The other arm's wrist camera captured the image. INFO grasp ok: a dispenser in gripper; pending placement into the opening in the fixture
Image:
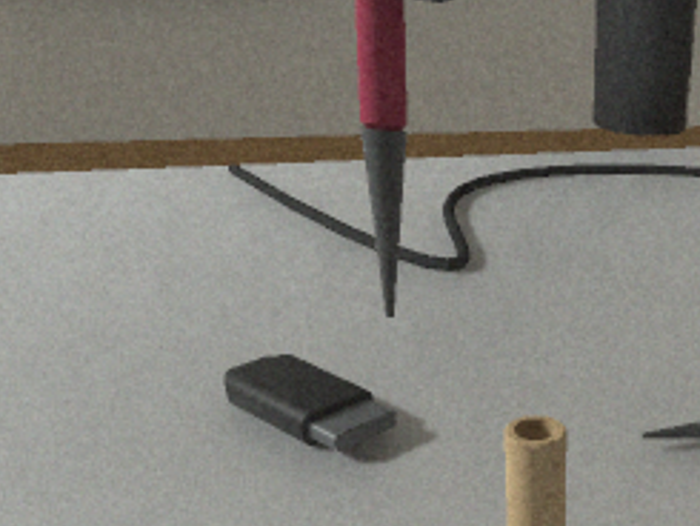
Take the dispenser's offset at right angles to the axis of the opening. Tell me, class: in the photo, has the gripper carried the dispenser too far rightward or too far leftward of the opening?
It has carried it too far leftward.

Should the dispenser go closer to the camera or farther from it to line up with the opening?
Closer

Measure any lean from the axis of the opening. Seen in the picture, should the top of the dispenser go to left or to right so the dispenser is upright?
left

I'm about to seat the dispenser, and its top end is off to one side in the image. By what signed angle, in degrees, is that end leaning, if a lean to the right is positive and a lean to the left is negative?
3°

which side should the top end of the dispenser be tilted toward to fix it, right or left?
left

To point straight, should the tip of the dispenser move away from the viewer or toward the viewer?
away

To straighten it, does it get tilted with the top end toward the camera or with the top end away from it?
Top toward
